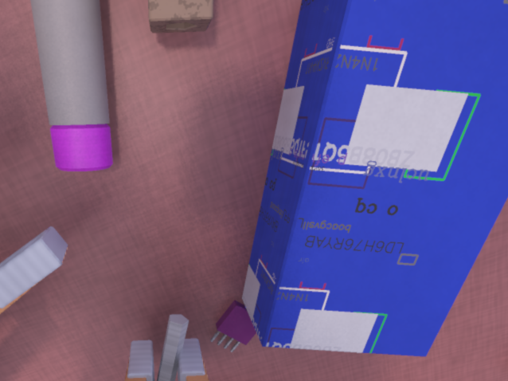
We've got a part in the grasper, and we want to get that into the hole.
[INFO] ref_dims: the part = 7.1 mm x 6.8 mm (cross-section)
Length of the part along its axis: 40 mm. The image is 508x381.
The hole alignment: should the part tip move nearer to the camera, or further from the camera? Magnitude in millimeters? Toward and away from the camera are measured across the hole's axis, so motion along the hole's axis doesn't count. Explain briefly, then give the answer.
Leading end at (178, 319), hole at (179, 26)
Gap along the axis ≈ 84.2 mm
Pushed straight in, it lands at (174, 21)
Its miss has a component of 5.4 px nearer to the camera
Scale that way ≈ 0.91 px/mm
Offset = 5.4 / 0.91 = 5.9 mm
So: 5.9 mm further
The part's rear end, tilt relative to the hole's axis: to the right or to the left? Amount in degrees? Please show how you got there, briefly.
Leading end at (178, 319)
20 mm back along its center line: (168, 364)
If it were straight, that would be at (179, 364)
The difference has a component of 10.2 px to the left
At about 2.66 px/mm, that's 10.2 / 2.66 = 3.8 mm
Its rear end leans asin(3.8 / 20) = 11° that way, so its leading end points to the right
So: 11° left
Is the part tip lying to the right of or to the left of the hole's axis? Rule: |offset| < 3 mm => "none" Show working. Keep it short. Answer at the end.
Leading end at (178, 319), hole at (179, 26)
Gap along the axis ≈ 84.2 mm
Pushed straight in, it lands at (174, 21)
Its miss has a component of 5.3 px to the left
Scale that way ≈ 4.01 px/mm
Offset = 5.3 / 4.01 = 1.3 mm
So: none
